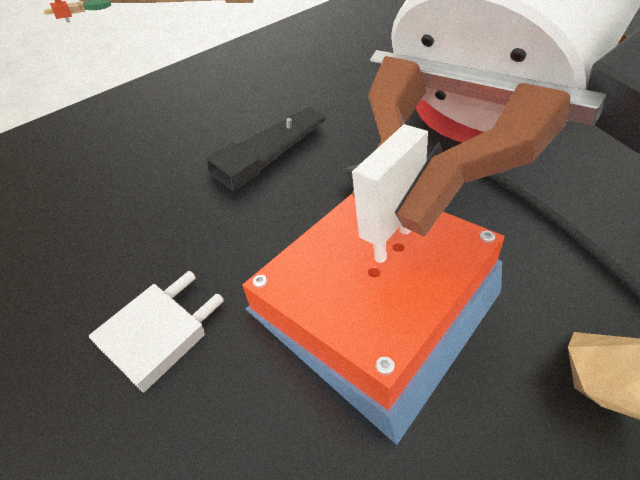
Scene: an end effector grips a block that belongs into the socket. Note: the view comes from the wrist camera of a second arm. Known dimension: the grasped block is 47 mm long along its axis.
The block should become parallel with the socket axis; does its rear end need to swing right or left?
right
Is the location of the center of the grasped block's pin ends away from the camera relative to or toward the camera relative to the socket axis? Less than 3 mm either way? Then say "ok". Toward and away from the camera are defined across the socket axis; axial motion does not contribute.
ok
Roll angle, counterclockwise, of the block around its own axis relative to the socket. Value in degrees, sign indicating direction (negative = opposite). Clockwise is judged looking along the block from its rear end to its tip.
0
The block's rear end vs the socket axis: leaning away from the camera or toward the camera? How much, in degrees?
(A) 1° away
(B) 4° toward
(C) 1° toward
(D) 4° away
B
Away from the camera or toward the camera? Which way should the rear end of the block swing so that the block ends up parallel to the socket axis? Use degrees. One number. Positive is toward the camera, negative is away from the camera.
-4
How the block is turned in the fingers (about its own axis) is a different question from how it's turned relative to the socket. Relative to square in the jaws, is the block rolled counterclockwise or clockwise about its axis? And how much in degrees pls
1° counterclockwise
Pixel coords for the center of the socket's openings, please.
(386, 259)
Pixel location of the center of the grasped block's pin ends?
(393, 244)
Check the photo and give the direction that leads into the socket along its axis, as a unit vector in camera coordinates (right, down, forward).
[0.11, 0.72, 0.68]
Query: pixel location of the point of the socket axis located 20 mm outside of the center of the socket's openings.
(387, 223)
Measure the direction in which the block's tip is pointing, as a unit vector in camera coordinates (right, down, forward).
[0.16, 0.67, 0.72]
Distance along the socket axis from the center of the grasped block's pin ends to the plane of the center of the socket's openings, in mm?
8.0 mm
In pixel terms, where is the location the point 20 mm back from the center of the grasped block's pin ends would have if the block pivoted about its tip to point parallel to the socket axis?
(394, 206)
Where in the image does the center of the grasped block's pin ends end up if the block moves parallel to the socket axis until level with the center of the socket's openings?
(392, 258)
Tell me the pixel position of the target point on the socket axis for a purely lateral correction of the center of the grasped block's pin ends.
(387, 245)
